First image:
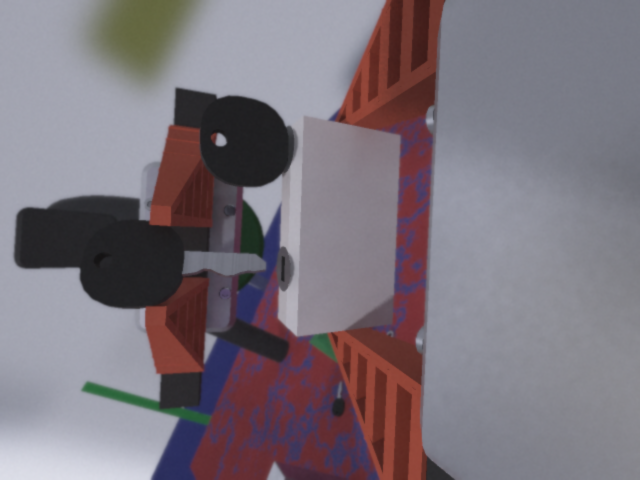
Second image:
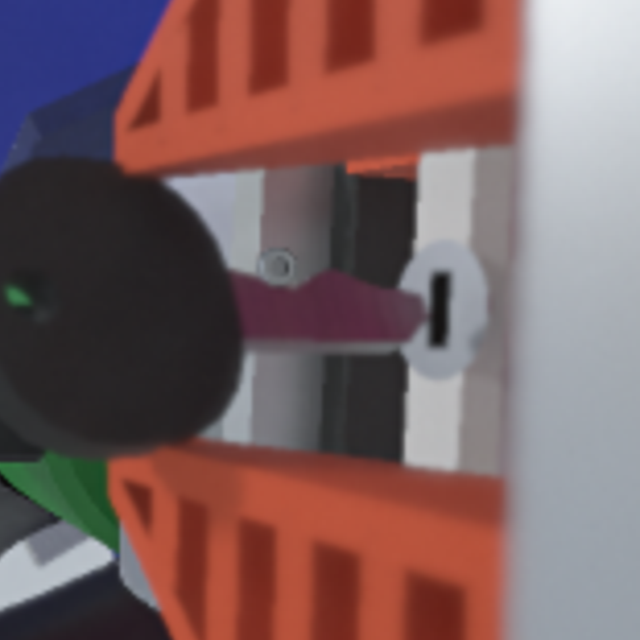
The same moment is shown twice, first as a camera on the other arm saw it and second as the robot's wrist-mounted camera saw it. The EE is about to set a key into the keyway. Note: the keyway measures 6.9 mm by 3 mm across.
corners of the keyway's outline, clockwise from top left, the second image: (431,271), (453,270), (448,349), (427,348)
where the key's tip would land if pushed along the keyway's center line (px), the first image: (280,266)
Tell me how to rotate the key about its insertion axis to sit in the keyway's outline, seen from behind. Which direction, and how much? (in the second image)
Clockwise, 22 degrees
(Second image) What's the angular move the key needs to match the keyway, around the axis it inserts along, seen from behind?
22 degrees clockwise
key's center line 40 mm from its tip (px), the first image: (98,261)
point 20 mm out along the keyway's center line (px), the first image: (205,270)
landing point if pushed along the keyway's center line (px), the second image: (456,313)
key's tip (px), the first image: (265,267)
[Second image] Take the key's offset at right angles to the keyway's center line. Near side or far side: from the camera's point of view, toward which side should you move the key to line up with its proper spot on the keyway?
Far side
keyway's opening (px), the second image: (439,310)
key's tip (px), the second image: (415,311)
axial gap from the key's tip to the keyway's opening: 4.3 mm
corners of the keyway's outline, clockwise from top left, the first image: (281,255), (285,256), (284,282), (281,280)
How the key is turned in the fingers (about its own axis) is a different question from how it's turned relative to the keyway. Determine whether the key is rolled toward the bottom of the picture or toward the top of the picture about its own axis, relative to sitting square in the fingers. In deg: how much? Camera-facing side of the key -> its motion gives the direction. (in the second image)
up, 22 deg
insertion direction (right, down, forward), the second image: [0.93, 0.04, 0.37]
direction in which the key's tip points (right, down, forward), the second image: [0.85, 0.00, 0.52]
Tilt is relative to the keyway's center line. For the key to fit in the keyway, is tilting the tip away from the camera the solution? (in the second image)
No
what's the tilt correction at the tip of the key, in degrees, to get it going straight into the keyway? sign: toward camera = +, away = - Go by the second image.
+10°
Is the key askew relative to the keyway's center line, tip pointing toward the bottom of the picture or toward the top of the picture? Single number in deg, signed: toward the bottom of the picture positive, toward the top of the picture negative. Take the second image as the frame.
-2
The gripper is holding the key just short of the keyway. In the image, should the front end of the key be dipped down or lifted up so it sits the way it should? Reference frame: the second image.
down
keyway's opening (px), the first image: (283,268)
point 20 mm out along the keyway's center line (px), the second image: (241,298)
